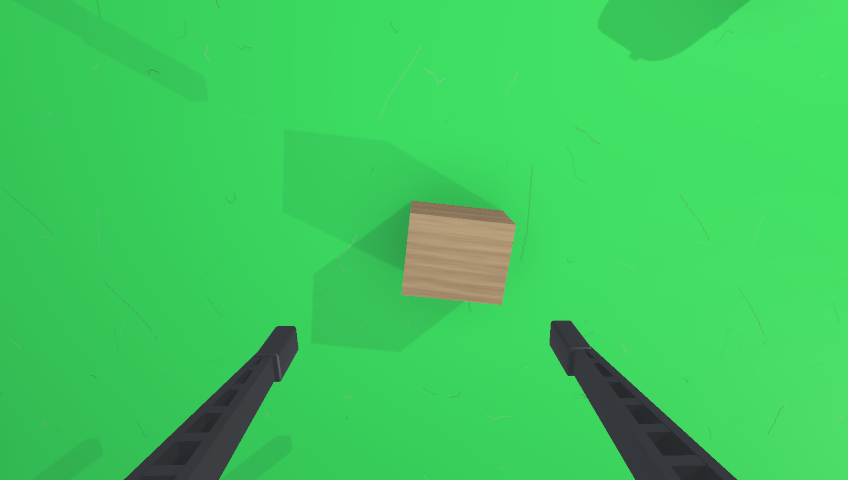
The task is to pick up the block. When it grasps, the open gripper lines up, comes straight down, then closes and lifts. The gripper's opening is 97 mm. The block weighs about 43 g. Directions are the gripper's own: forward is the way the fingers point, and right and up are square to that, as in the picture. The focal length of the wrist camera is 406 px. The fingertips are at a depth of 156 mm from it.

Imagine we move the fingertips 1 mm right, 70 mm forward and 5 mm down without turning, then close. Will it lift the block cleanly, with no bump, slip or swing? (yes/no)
no

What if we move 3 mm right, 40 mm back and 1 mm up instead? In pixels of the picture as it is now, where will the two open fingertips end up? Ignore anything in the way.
(265, 404) and (599, 397)
